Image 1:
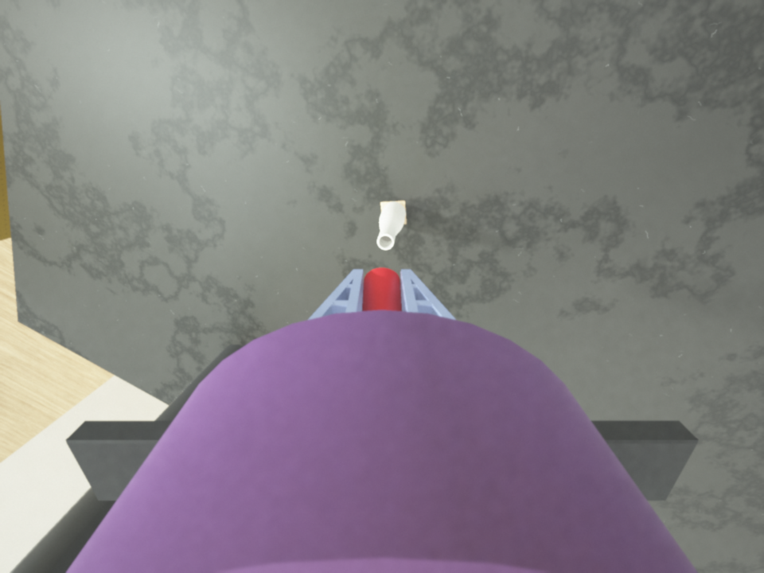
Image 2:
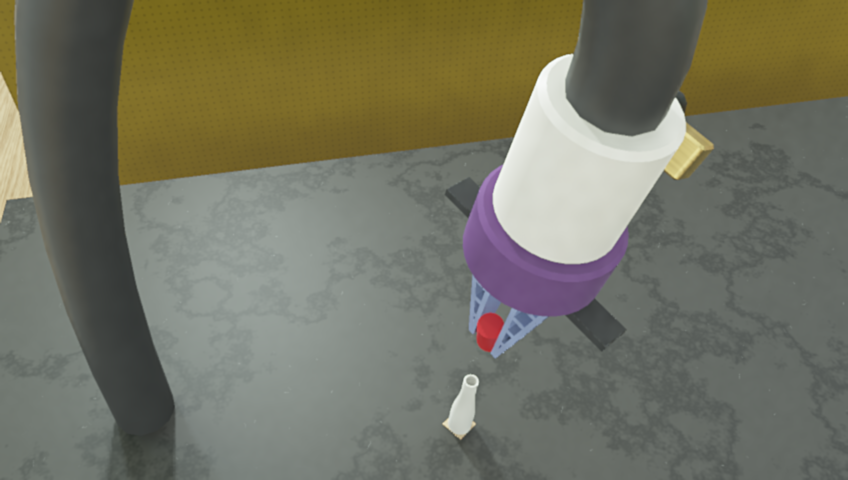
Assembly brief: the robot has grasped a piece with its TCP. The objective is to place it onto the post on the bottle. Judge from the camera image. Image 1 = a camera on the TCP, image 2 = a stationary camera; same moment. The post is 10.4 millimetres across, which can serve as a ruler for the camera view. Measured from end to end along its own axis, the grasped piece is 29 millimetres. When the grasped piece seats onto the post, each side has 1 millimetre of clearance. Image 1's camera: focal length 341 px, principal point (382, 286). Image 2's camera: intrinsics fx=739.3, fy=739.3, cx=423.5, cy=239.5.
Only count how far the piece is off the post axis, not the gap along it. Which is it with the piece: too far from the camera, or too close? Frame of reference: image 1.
Too close to the camera, 2.6 mm.
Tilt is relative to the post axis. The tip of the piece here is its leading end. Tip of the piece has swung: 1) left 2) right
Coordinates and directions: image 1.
1
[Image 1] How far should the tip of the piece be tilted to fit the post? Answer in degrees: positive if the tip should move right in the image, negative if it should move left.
+10°
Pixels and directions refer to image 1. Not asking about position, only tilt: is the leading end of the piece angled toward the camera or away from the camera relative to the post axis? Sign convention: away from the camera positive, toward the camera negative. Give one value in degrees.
-14
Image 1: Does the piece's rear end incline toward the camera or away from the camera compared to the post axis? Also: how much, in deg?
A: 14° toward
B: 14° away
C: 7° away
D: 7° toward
B
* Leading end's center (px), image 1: (382, 281)
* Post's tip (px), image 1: (385, 242)
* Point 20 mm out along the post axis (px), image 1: (381, 253)
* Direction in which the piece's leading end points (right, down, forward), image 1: [0.00, -0.69, 0.73]
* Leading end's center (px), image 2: (489, 339)
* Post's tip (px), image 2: (471, 380)
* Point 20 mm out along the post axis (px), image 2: (475, 366)
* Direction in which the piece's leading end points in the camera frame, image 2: [0.06, 0.43, 0.90]
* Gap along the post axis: 58.6 mm
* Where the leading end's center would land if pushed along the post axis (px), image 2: (476, 383)
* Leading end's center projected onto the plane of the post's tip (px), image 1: (392, 239)
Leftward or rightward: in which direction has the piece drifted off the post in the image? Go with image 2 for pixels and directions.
Rightward
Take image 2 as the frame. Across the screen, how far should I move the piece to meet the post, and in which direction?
4.5 mm to the left
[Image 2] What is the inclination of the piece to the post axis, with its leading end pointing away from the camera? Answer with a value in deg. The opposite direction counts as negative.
17
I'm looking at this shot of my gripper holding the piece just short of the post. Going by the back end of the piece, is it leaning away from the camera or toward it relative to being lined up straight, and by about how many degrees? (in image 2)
Toward the camera, 17°
